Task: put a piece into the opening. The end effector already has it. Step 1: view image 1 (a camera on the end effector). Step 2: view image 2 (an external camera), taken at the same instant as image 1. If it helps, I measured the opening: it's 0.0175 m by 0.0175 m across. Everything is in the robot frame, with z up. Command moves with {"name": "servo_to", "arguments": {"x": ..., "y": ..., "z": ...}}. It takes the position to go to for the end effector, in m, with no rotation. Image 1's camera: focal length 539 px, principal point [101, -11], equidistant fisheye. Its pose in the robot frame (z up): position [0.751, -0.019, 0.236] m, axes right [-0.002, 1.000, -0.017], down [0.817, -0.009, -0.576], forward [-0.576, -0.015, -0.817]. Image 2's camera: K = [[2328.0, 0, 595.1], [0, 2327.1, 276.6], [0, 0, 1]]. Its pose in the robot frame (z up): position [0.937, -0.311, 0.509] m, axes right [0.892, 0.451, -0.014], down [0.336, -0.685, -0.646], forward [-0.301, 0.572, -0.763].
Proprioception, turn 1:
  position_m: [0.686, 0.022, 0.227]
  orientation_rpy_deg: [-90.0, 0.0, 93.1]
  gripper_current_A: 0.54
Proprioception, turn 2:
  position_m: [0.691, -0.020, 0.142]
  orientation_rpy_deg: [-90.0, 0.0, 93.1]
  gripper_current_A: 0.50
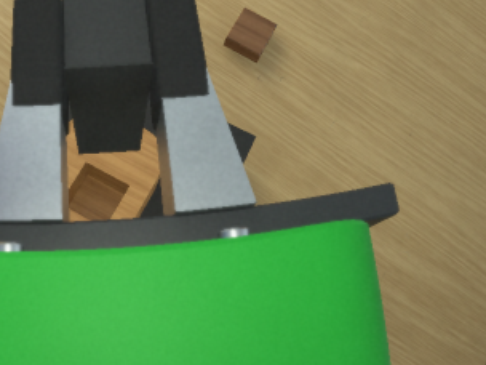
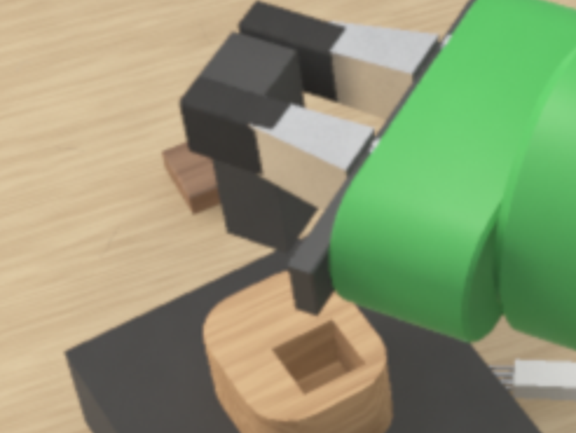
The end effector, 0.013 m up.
{"name": "servo_to", "arguments": {"x": 0.691, "y": -0.020, "z": 0.155}}

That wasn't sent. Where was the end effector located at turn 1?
[0.686, 0.022, 0.227]
